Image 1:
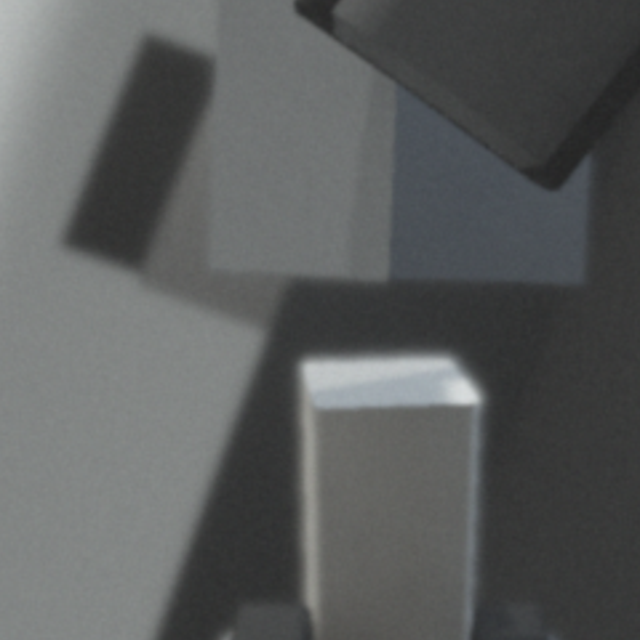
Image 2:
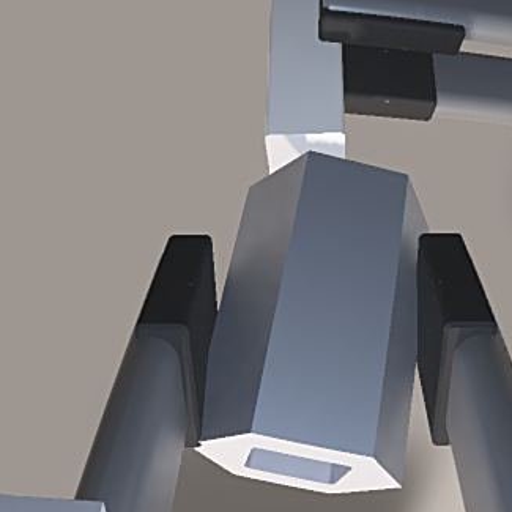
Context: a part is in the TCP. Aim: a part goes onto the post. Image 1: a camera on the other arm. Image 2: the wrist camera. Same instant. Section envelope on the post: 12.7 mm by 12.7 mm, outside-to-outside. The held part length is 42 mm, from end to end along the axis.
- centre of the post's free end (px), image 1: (387, 381)
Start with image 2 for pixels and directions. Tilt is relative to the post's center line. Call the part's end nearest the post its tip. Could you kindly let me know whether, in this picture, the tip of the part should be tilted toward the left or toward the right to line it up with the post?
The tip should be tilted toward the left.
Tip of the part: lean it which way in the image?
Left
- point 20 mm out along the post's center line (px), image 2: (306, 266)
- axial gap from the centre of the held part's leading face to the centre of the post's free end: 9.8 mm
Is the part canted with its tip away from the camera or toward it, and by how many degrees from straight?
Tip away from the camera, 3°
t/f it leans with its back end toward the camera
true
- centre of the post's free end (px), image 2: (306, 156)
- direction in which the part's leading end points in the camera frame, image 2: [0.15, -0.85, 0.50]
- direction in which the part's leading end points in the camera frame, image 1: [-0.04, 0.95, 0.30]
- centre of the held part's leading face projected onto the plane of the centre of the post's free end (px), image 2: (339, 155)
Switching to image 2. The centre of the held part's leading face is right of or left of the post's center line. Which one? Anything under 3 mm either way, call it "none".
right
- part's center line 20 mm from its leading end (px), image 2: (321, 321)
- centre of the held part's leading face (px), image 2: (340, 207)
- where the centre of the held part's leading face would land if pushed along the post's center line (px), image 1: (398, 401)
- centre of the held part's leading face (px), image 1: (399, 275)
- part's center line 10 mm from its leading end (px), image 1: (405, 141)
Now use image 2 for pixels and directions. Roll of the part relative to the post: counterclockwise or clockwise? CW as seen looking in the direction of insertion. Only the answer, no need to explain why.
clockwise
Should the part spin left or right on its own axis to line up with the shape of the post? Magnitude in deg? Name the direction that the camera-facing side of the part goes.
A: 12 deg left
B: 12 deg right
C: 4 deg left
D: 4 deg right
A
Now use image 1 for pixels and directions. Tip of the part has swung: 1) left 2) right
1
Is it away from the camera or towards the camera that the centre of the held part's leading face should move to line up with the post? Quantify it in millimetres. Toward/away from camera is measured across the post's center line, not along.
5.3 mm away
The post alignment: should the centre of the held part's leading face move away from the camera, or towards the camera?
away
